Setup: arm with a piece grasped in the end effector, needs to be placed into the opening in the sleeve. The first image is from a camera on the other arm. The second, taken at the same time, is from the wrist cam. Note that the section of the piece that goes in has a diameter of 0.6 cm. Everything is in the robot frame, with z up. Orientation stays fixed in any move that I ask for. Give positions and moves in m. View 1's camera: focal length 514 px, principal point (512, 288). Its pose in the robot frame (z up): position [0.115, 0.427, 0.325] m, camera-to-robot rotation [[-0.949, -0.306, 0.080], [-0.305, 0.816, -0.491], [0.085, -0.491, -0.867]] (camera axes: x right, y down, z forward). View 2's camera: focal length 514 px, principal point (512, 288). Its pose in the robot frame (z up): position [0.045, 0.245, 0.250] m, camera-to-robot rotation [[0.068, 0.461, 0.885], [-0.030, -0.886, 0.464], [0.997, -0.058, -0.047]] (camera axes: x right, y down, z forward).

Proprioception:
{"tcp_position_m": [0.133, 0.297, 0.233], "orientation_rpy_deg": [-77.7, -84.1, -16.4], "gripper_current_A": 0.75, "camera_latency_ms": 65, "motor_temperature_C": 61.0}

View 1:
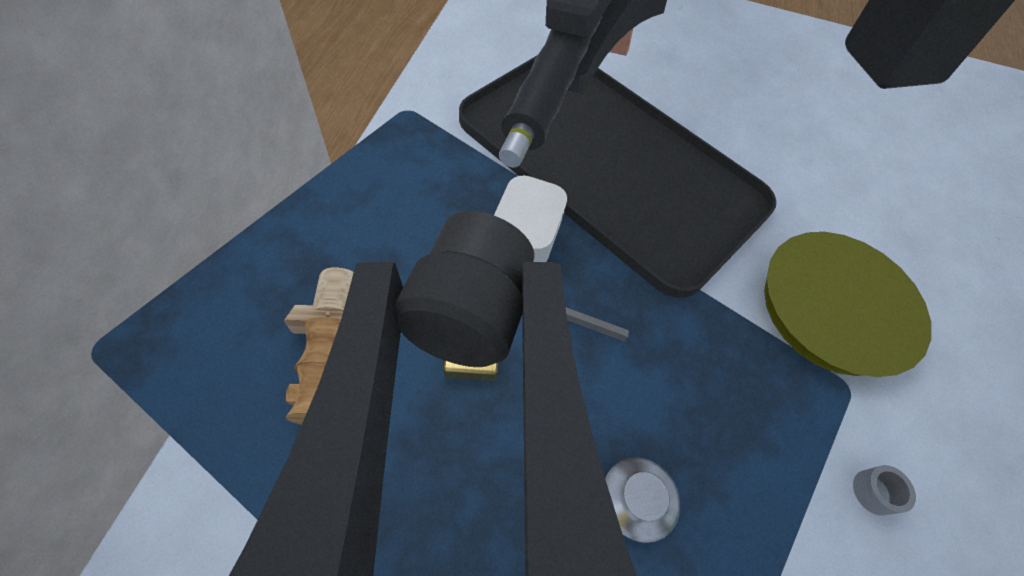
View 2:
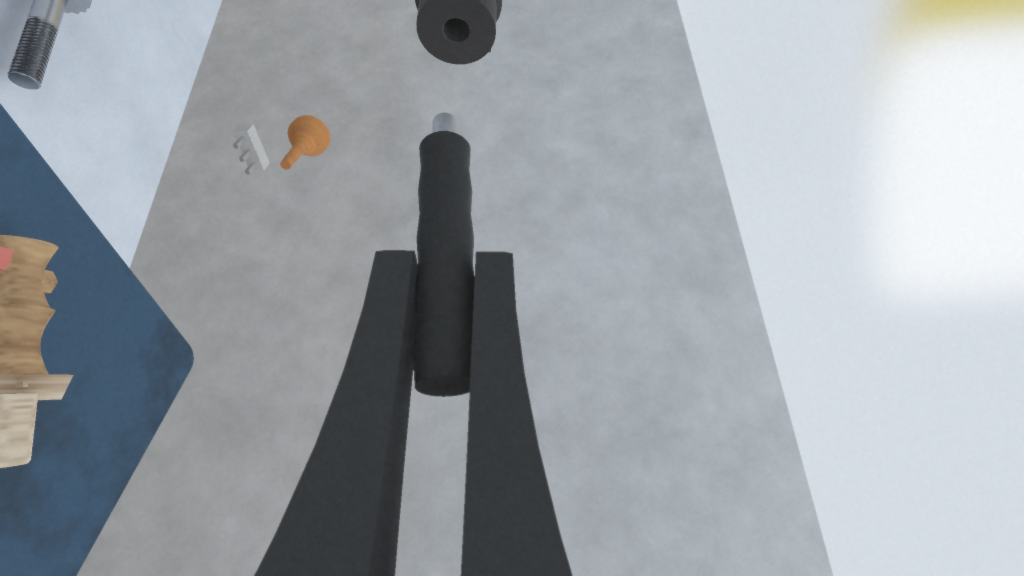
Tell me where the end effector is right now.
[0.133, 0.297, 0.233]

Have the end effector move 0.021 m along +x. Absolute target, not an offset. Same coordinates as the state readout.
[0.154, 0.297, 0.233]
